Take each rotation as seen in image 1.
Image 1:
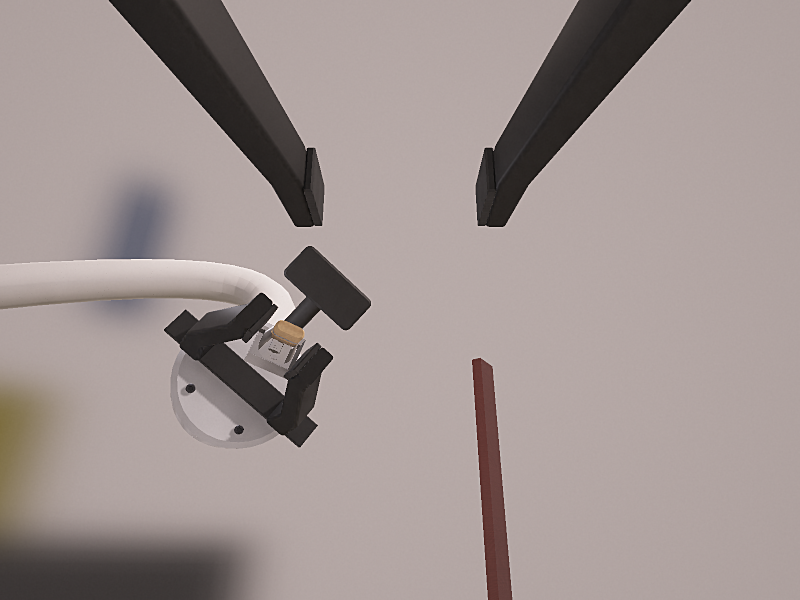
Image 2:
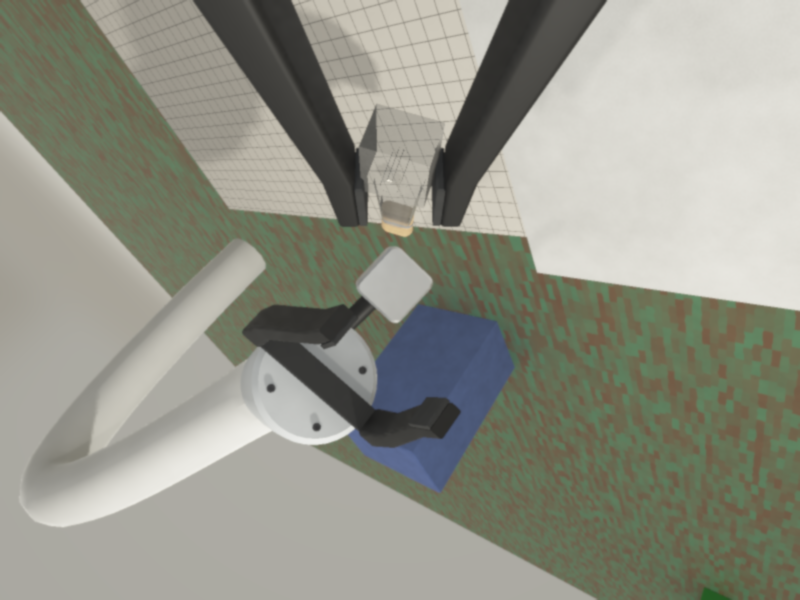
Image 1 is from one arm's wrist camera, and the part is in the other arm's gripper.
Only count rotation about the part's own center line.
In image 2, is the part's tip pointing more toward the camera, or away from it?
away
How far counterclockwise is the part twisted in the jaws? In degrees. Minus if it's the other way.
17
